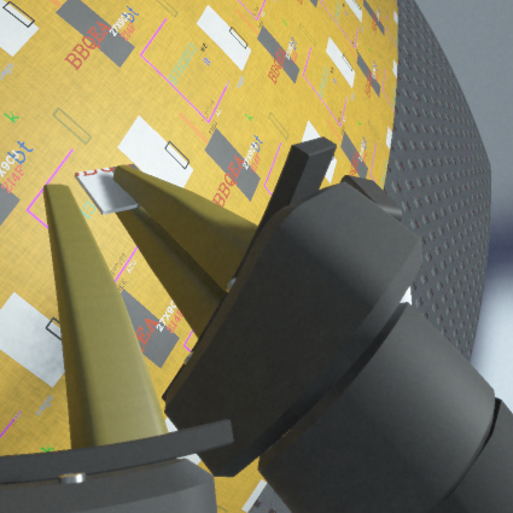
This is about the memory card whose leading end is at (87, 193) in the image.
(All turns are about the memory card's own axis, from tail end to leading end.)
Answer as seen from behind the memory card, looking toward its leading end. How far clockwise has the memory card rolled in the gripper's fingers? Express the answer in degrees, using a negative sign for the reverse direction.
-8
